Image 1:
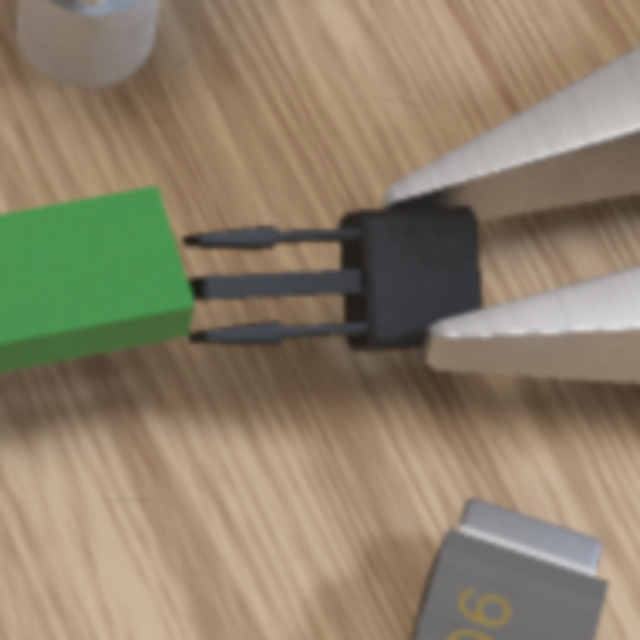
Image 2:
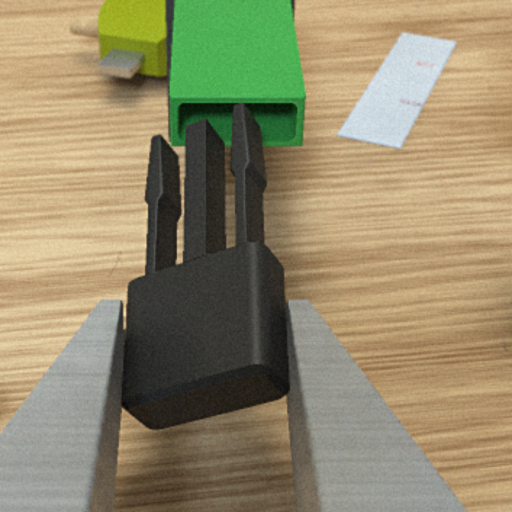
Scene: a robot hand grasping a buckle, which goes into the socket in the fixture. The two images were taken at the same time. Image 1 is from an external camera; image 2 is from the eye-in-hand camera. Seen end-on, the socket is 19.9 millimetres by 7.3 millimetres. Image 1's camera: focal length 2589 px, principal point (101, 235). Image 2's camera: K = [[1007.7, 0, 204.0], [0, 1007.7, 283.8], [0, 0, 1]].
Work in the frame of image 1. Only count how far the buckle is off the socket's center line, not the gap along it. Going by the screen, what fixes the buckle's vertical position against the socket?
Bring it higher
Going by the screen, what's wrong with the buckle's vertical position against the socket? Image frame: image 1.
It's low
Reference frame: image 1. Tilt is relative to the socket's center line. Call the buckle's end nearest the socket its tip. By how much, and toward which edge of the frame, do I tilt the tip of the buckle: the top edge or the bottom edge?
7° toward the bottom edge
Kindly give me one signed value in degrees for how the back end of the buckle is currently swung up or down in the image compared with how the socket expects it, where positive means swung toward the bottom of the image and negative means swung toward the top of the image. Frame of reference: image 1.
+7°
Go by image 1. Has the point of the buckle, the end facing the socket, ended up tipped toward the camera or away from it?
Toward the camera
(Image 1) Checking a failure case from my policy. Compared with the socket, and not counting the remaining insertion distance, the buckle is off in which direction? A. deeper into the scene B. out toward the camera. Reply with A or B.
B
